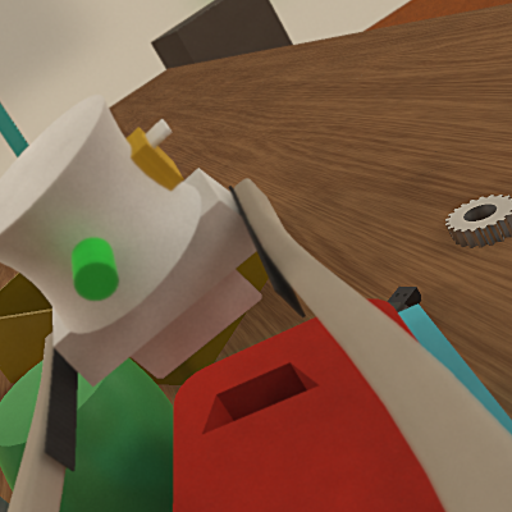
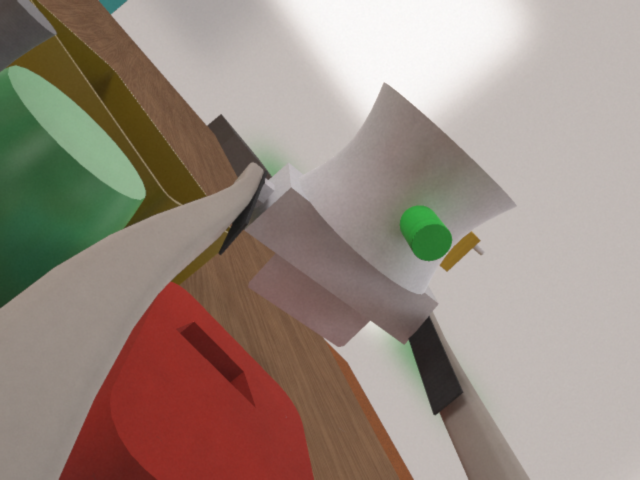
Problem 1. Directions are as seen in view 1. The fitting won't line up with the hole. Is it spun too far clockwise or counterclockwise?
It's spun 6° too far counterclockwise.

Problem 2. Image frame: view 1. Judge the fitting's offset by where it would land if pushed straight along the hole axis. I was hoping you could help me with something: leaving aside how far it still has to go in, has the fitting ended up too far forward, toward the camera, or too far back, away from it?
forward

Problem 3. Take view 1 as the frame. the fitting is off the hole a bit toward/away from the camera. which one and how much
toward, 5.5 mm

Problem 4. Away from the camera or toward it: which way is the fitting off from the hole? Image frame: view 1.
toward

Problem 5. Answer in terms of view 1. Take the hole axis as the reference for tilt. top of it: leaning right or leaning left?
left

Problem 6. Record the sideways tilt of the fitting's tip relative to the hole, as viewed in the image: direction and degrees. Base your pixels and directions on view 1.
Right, 13°

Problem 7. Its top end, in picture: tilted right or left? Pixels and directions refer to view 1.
left

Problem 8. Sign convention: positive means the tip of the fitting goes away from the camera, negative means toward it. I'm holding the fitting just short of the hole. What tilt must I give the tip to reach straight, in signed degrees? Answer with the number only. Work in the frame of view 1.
-9
